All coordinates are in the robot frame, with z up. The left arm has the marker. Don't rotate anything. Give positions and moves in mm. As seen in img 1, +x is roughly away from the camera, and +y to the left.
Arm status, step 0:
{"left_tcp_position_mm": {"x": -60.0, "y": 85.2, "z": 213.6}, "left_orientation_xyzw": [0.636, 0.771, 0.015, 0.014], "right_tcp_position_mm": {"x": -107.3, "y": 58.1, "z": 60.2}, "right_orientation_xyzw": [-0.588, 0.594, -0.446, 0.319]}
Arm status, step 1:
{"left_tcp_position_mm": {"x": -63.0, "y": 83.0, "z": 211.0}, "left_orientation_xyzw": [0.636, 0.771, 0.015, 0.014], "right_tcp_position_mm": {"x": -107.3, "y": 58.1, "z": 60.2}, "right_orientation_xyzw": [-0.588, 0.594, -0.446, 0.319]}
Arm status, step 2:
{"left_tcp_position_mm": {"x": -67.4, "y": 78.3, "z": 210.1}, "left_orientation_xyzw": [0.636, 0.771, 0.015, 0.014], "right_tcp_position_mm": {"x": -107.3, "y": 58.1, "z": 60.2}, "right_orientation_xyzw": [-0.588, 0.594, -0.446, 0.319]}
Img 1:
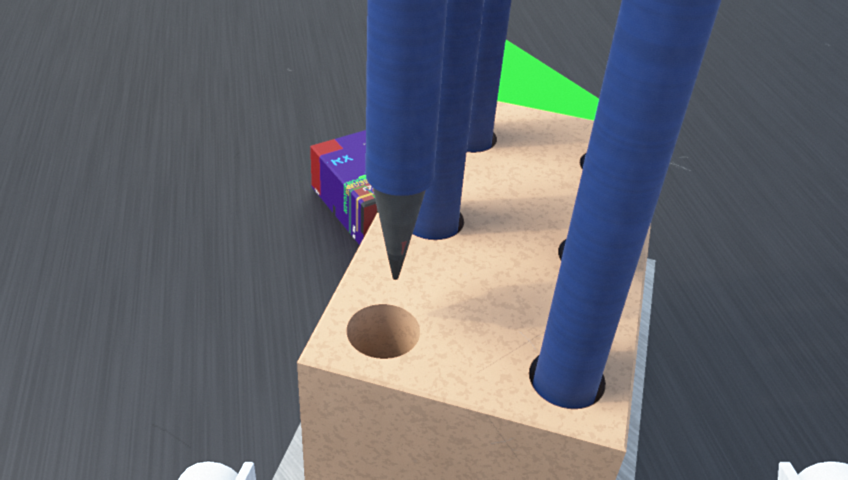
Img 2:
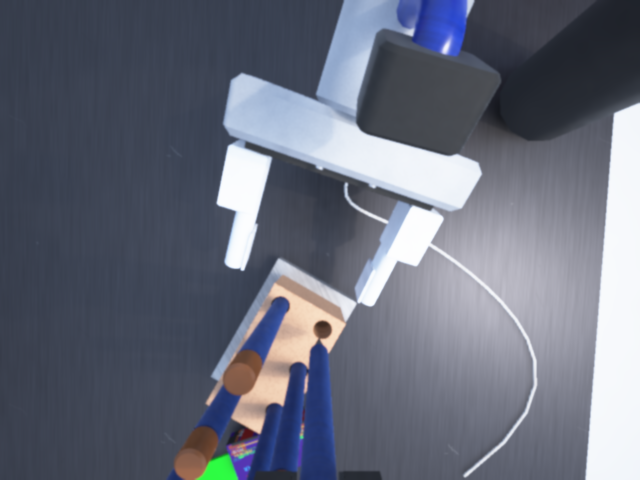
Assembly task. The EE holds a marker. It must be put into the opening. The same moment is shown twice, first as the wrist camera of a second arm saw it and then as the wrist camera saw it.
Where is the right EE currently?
{"x": -107.3, "y": 58.1, "z": 60.2}
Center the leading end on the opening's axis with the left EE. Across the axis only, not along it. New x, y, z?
{"x": -71.2, "y": 80.4, "z": 210.1}
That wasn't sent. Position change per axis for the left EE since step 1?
{"x": -4.4, "y": -4.7, "z": -0.9}
